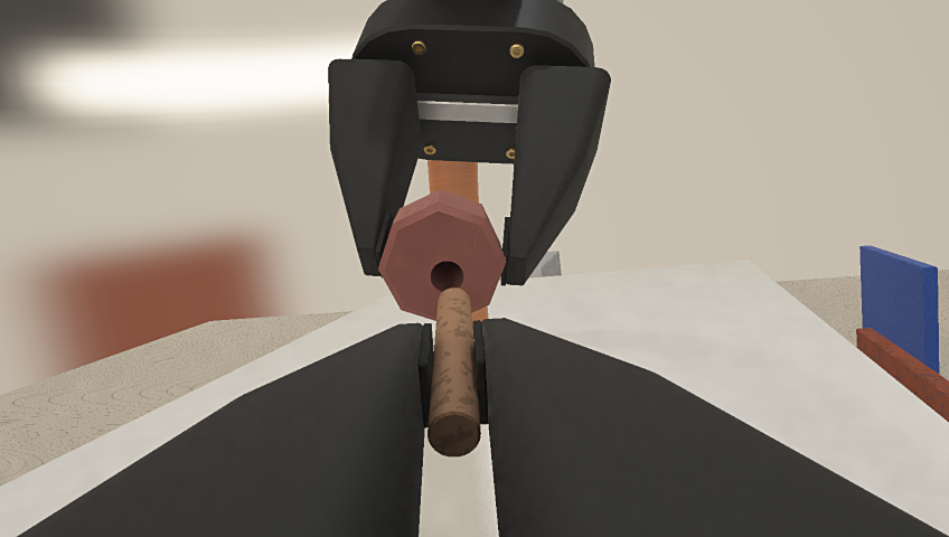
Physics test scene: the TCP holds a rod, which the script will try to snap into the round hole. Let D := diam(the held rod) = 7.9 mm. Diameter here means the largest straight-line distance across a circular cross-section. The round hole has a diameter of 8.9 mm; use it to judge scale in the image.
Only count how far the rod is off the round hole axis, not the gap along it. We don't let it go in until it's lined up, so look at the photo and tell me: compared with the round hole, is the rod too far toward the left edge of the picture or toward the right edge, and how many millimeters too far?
Toward the right edge, 1.9 mm

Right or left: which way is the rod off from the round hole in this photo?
It's off to the right.

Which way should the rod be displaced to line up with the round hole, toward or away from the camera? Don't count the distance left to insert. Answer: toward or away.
toward
